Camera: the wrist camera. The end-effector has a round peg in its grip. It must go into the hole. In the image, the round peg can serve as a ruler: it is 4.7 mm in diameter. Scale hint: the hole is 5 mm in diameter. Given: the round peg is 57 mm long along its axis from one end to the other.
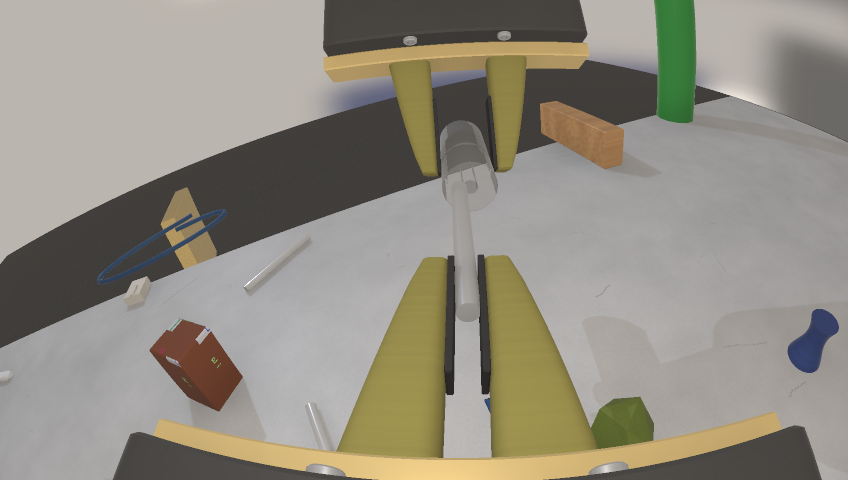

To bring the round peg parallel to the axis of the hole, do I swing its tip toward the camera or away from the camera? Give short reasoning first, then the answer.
If it were straight, the round peg would be seen about 27° from end-on
It's seen about 24° from end-on
Its rear end leans 27 - 24 = 3° toward the camera, so its tip points away from the camera
Answer: toward

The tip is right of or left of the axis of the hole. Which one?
left

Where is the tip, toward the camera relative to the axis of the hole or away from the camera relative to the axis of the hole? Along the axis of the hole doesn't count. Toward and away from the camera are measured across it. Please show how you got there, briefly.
Tip at (459, 187), hole at (470, 187)
Gap along the axis ≈ 9.1 mm
Pushed straight in, it lands at (457, 175)
Its miss has a component of 14.4 px toward the camera
Scale that way ≈ 2.7 px/mm
Offset = 14.4 / 2.7 = 5.3 mm
Answer: toward

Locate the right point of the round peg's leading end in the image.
(466, 186)

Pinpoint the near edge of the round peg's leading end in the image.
(457, 180)

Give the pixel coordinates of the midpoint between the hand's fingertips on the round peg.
(466, 269)

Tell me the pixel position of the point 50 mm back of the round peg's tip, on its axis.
(466, 289)

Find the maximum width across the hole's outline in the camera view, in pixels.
15 px

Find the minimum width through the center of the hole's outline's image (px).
13 px

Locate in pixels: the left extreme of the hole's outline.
(463, 189)

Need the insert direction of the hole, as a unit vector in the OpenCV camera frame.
[0.02, -0.57, 0.82]

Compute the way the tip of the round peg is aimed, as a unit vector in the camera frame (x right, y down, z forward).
[0.05, -0.52, 0.85]

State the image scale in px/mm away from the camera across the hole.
2.7

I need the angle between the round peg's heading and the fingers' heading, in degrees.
9 deg

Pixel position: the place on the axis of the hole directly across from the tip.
(472, 201)
